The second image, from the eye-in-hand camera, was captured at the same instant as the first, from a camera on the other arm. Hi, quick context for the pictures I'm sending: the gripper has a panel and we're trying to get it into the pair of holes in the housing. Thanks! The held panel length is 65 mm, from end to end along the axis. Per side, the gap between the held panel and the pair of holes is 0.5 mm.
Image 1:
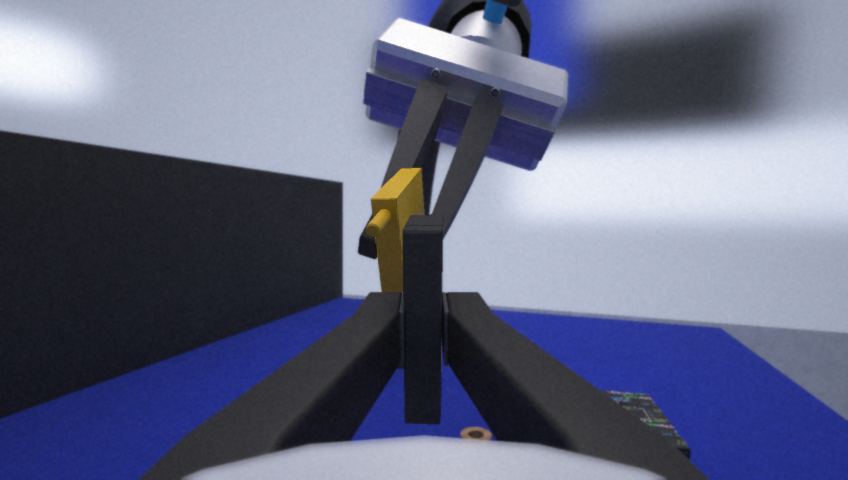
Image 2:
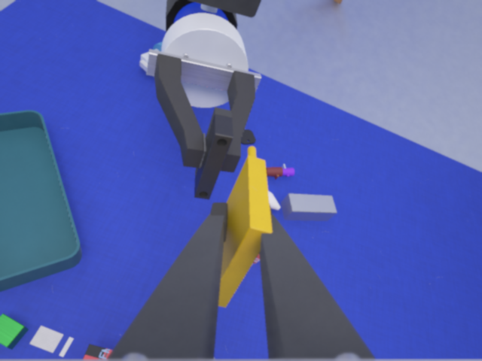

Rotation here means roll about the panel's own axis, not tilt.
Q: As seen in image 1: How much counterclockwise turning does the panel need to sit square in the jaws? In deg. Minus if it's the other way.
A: -20

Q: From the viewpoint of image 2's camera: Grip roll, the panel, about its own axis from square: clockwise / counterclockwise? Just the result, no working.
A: clockwise

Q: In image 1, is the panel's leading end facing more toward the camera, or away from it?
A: toward

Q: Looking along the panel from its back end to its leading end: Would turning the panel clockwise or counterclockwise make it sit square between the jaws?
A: counterclockwise

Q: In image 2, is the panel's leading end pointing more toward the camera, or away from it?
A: away
